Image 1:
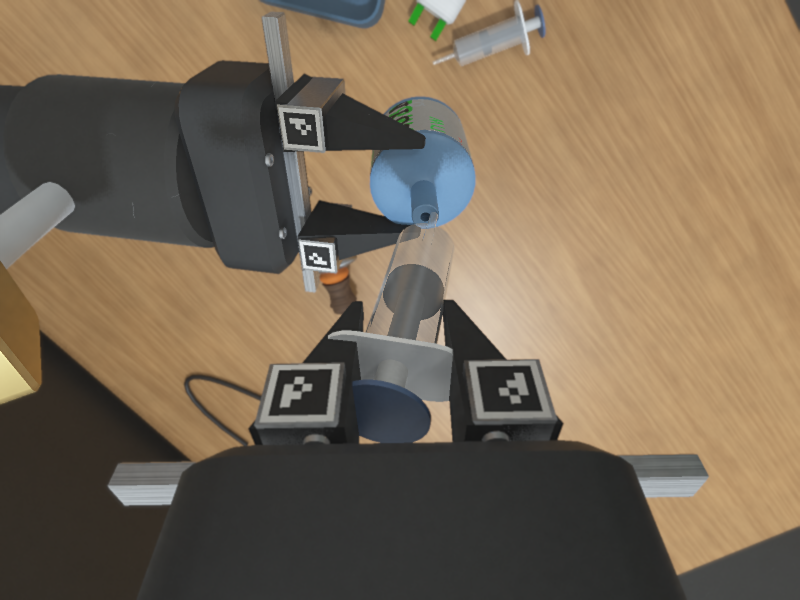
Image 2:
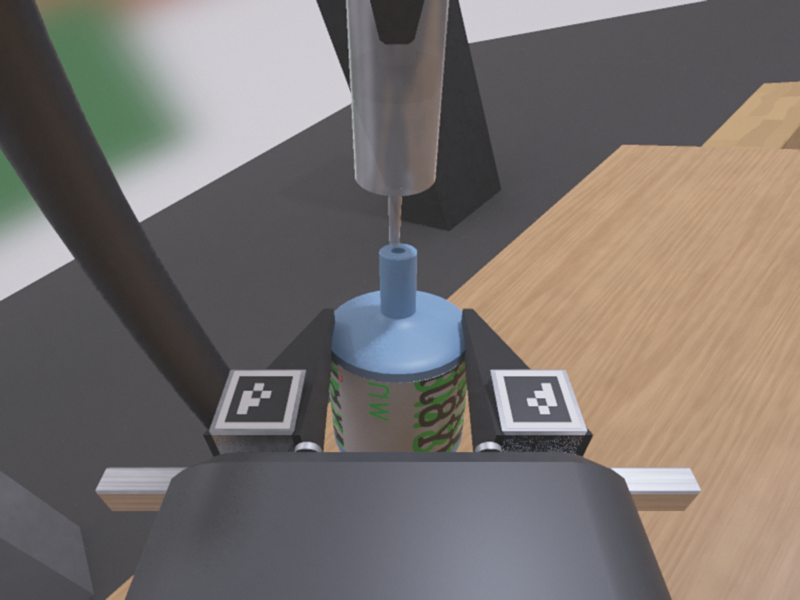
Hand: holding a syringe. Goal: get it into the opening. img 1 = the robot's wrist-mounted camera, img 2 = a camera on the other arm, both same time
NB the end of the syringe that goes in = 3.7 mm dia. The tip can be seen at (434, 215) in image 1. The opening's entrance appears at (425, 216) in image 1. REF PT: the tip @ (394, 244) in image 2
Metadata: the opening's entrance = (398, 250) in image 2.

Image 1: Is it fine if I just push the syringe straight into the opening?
No. Swing the syringe's rear end 12 degrees to the right, pivoting on its tip. Move the syringe 3.4 mm to the left and 0.6 mm further from the camera. Then guide it straight in.
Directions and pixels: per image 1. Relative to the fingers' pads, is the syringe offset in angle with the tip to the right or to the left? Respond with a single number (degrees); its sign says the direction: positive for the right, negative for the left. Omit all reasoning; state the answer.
12
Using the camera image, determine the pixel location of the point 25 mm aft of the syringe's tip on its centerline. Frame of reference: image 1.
(424, 253)
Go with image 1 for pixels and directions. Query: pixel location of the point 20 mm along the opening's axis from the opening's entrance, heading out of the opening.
(428, 246)
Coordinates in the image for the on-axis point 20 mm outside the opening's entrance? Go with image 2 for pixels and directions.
(398, 181)
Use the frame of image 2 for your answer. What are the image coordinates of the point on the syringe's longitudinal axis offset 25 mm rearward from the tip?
(395, 164)
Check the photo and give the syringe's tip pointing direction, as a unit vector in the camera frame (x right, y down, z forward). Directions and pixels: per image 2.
[-0.02, 0.74, 0.67]
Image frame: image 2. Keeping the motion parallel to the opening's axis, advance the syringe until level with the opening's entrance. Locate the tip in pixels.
(394, 245)
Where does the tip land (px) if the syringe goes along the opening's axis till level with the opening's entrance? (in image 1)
(434, 214)
